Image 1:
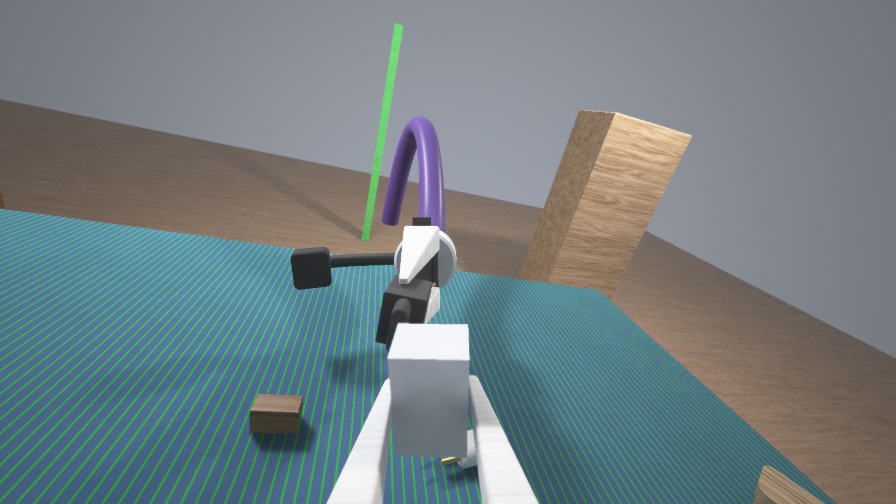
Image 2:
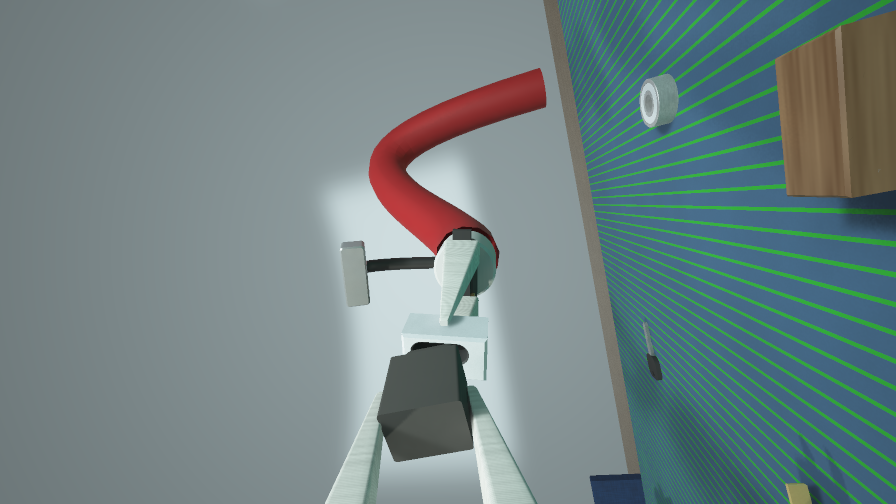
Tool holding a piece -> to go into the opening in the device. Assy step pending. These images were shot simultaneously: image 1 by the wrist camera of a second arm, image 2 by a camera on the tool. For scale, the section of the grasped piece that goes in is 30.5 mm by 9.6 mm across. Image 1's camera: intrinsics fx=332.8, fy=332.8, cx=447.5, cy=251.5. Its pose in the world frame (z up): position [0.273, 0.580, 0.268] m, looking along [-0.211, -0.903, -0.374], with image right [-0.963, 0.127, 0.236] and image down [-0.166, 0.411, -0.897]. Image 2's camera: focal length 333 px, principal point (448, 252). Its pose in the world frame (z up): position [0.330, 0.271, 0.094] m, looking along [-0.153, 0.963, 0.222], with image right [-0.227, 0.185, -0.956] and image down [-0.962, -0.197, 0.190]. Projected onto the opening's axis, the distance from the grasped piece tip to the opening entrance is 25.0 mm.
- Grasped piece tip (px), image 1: (396, 332)
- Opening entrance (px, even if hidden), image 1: (426, 364)
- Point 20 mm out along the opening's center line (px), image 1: (430, 338)
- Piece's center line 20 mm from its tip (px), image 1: (402, 317)
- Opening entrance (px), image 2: (439, 353)
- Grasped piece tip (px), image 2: (430, 353)
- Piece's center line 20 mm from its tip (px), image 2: (429, 381)
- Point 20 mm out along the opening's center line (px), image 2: (433, 376)
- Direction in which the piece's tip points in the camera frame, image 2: [-0.01, -0.36, 0.93]
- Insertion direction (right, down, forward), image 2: [0.13, -0.36, 0.93]
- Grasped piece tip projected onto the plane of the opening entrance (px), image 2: (438, 327)
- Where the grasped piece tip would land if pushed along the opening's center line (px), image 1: (387, 363)
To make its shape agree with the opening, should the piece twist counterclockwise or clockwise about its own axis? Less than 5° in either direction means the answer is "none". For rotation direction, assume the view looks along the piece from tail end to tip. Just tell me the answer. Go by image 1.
Clockwise
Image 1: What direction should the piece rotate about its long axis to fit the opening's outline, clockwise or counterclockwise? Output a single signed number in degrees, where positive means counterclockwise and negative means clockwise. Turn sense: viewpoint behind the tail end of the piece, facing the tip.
-12
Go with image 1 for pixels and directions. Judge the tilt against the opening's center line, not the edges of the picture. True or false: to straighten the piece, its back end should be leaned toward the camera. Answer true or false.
true
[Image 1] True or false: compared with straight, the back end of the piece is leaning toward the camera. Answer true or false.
false
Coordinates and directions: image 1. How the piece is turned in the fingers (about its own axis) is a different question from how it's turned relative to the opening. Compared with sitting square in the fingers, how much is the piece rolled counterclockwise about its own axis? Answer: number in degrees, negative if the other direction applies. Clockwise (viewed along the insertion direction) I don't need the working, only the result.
12
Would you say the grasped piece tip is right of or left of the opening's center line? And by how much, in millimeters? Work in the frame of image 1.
Left, 19 mm
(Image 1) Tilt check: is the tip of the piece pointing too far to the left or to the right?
left
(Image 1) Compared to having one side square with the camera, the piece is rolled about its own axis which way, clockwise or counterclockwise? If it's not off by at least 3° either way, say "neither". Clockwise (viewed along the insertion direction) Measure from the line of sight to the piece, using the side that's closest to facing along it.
Clockwise
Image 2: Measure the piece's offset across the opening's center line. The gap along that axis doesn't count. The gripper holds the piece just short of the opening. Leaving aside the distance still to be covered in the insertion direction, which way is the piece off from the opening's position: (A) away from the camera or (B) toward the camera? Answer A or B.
B
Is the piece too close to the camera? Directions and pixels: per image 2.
Yes.
